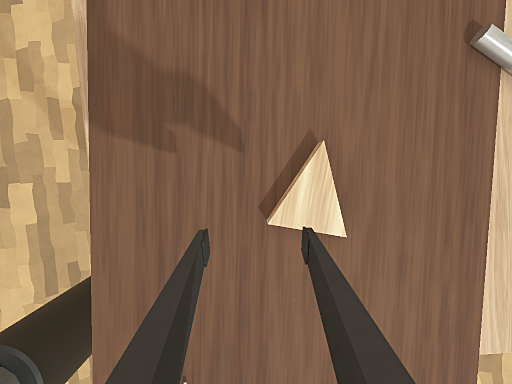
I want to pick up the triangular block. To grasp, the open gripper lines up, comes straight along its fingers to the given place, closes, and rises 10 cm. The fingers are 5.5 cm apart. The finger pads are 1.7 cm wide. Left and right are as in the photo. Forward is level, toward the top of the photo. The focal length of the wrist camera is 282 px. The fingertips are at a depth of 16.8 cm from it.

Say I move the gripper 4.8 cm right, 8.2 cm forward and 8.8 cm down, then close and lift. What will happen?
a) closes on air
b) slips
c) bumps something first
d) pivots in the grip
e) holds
a

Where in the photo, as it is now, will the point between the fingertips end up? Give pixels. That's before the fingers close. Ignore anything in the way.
(308, 125)

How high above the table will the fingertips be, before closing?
2.3 cm
